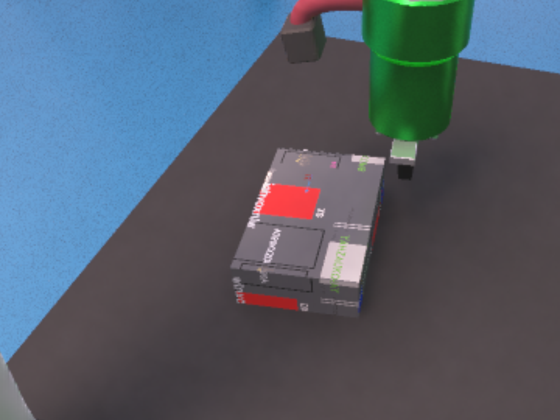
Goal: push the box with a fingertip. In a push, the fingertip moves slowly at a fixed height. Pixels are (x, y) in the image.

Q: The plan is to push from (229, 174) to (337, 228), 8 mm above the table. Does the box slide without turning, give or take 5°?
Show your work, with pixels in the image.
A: In the image, it goes mostly right.
The center of mass is at (315, 226). Projected to the push's height, it's at (315, 235).
The push's line passes above the center of mass.
Pushing right, above the center of mass, turns it clockwise.
Answer: No.
